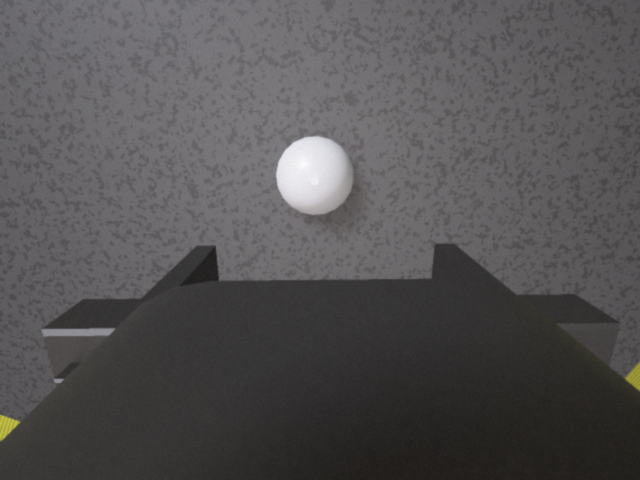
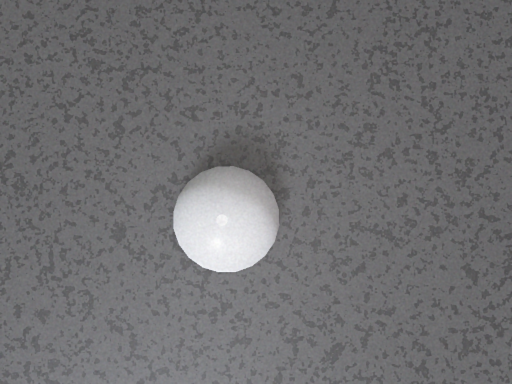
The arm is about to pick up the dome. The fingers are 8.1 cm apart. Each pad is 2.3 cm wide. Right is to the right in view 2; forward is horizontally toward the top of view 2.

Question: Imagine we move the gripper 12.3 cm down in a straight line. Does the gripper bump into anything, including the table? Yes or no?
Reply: No
